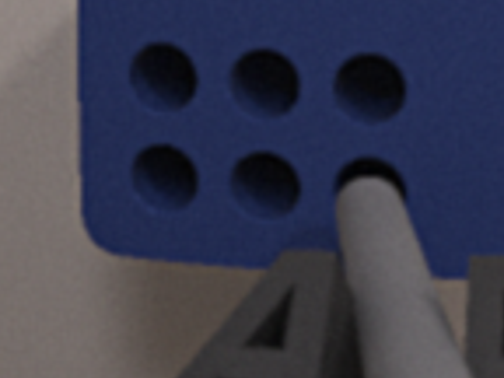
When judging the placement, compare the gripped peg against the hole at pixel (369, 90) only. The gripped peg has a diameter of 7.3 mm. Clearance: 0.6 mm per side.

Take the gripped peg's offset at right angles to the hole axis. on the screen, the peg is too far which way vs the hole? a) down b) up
a

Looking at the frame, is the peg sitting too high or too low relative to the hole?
Too low

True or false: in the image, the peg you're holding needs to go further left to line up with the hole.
True

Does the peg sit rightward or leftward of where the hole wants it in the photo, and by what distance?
Rightward, 1 mm

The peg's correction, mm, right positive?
-1 mm

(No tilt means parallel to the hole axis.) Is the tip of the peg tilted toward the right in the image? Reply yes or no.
no

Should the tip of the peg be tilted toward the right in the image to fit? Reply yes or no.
yes

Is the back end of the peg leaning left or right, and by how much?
Right, 10°
